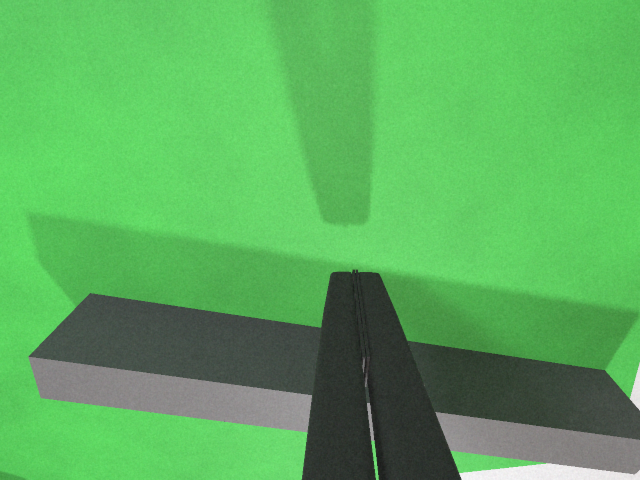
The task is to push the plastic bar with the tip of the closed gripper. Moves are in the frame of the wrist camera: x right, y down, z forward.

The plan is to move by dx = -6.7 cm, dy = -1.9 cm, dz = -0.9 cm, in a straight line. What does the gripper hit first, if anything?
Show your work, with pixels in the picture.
Path of the gripper's tip: (354, 282) to (129, 219)
Height above the table: 1.5 cm to 1.5 cm
Nothing is in the way.
Answer: Nothing
